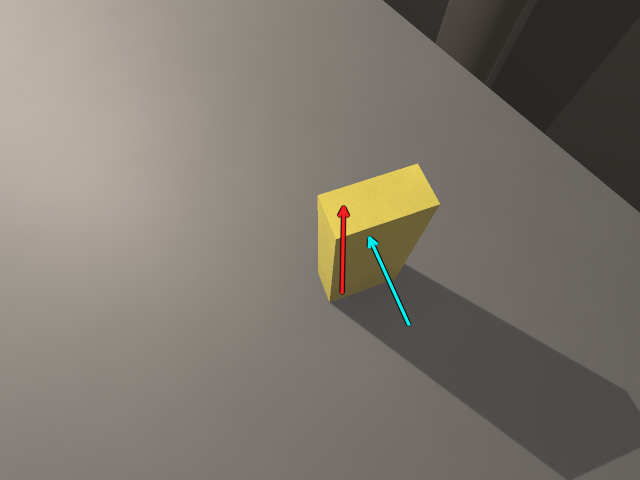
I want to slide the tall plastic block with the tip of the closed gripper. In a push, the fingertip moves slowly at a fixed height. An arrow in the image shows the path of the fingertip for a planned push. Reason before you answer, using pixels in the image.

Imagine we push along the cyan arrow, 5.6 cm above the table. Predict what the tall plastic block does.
Center of mass: [365, 246]
Path: [408, 324] to [369, 238]
The push is 5.6 cm up, and the edge of the base is 0.9 cm past the center of mass.
Tipping takes table friction over about 0.2, and most tables have more.
Answer: It starts to tip over.
